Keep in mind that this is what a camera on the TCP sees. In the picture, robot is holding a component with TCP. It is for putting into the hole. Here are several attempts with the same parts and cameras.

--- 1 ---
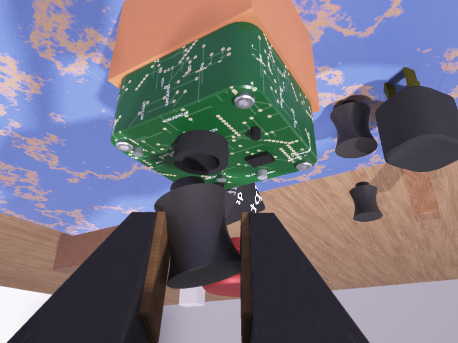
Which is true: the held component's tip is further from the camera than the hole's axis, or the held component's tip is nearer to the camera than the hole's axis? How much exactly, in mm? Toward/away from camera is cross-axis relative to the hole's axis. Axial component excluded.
Nearer, 3 mm
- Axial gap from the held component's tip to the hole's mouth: 10 mm

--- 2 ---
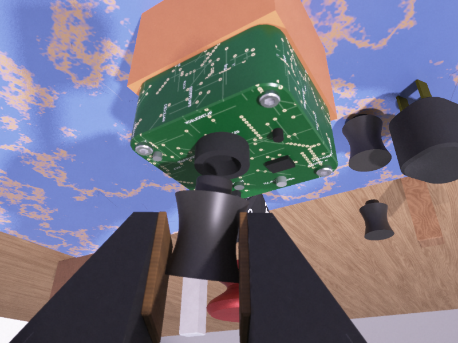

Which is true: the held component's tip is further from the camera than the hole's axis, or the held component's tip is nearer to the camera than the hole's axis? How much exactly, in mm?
Nearer, 5 mm
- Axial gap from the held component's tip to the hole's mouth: 8 mm

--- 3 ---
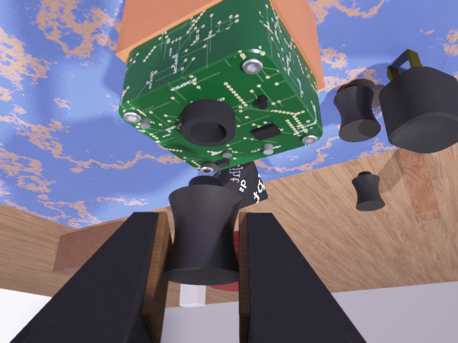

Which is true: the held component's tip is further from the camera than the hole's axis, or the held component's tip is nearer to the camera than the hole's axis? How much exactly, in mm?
0 mm
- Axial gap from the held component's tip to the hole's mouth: 18 mm
